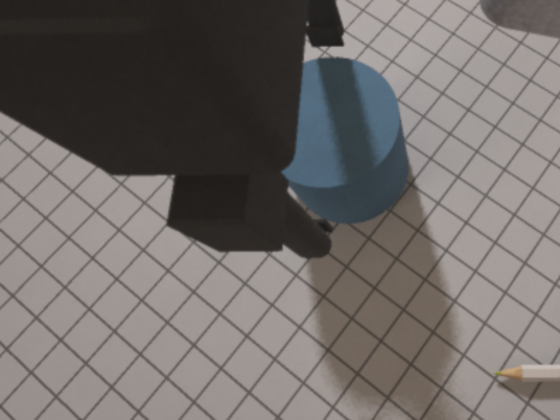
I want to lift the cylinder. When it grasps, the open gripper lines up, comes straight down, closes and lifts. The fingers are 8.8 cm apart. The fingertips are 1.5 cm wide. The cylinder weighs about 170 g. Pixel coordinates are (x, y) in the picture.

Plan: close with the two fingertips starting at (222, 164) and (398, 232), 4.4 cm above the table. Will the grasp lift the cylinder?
No.
